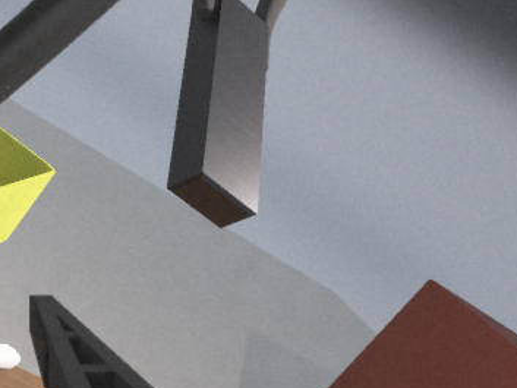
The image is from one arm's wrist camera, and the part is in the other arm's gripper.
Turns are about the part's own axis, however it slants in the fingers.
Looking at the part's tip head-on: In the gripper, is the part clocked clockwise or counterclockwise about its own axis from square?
Counterclockwise
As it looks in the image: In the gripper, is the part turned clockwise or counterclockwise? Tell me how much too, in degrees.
Counterclockwise, 5°
